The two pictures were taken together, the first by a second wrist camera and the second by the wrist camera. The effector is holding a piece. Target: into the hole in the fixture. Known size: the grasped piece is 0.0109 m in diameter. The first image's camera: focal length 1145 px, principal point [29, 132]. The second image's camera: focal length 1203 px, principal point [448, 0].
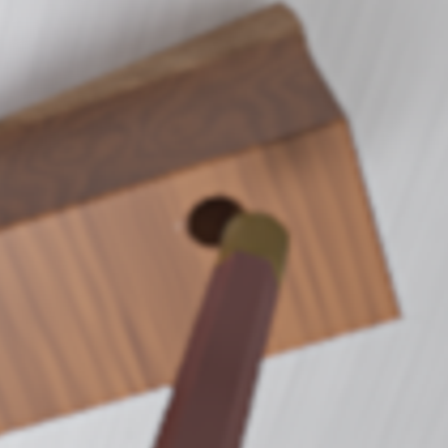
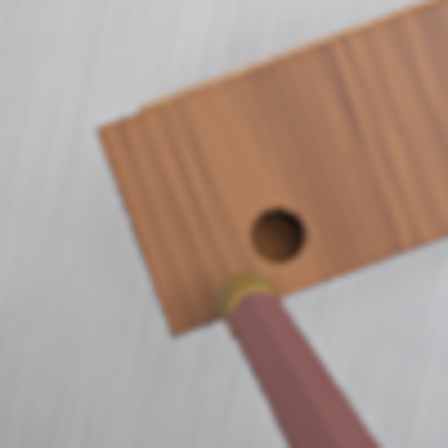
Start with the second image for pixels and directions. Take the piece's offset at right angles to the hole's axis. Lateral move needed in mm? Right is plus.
3.6 mm
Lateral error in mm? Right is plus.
-3.6 mm
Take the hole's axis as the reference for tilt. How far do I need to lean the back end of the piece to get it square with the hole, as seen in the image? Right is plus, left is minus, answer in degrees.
-18°
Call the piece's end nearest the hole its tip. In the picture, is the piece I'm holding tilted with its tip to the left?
Yes
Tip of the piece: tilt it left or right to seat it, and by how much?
Right by 18°
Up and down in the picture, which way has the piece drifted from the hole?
Down
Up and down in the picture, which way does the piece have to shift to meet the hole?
Up
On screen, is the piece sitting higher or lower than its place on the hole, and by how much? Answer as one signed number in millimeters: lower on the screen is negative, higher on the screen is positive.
-8.0 mm
